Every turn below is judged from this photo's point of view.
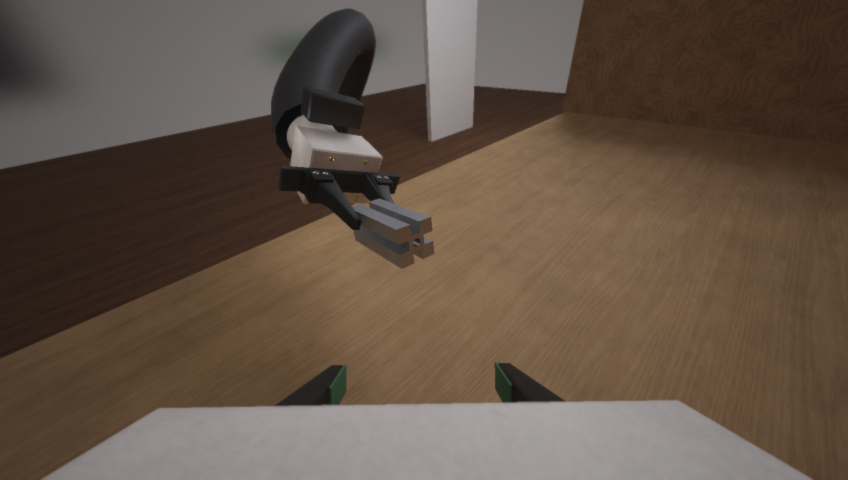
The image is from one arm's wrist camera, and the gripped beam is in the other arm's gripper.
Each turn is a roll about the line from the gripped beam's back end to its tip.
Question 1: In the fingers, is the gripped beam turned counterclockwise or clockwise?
Counterclockwise

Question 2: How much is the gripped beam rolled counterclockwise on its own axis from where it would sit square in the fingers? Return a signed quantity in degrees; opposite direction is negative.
+16
